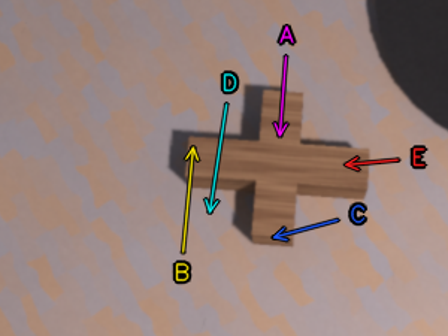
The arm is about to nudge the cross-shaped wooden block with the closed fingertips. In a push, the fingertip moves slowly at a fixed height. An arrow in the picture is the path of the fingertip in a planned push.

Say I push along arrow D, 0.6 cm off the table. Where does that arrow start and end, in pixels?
From [226, 103] to [209, 211]

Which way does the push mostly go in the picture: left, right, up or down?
down

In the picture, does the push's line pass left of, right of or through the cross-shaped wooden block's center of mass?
Left of it

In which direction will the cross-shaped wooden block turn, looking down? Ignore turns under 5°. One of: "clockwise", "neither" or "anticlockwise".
anticlockwise
